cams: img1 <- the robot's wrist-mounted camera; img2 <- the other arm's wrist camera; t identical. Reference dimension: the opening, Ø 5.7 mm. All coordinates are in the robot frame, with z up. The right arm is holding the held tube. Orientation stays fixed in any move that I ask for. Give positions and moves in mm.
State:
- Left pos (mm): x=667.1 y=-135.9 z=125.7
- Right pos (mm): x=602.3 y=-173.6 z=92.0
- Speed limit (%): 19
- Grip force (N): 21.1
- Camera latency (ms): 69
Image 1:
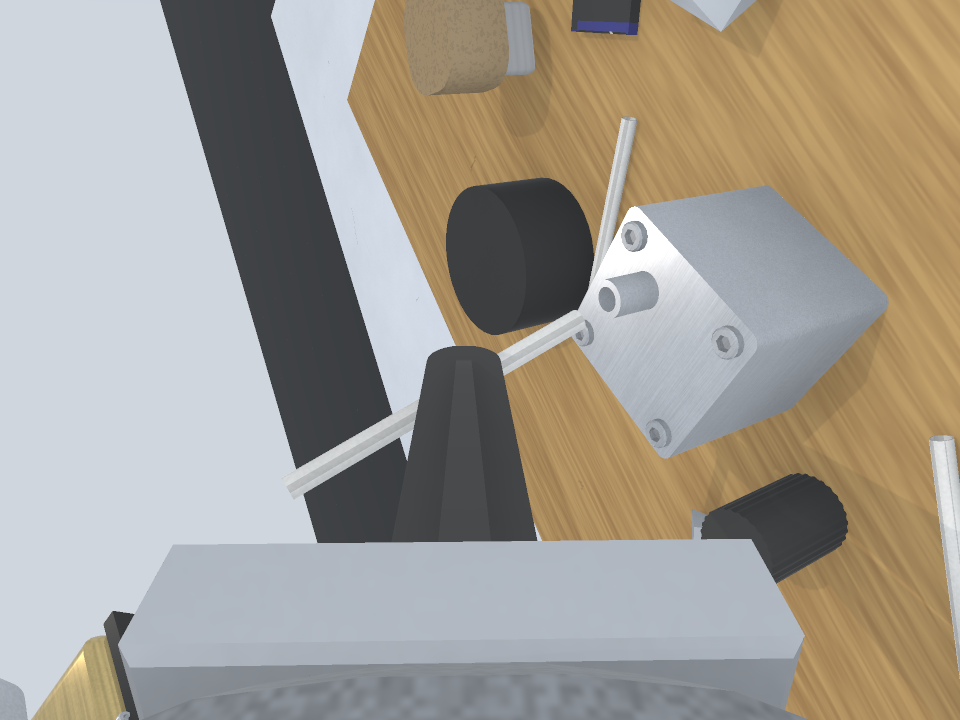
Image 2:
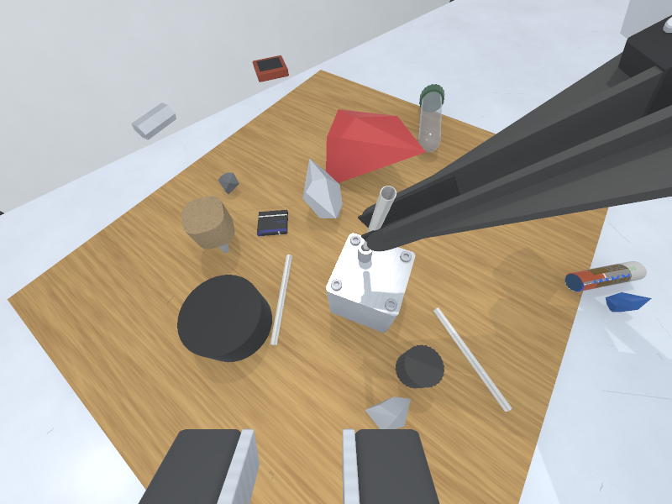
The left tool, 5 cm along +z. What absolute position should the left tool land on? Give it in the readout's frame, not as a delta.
x=667.1 y=-135.9 z=175.7
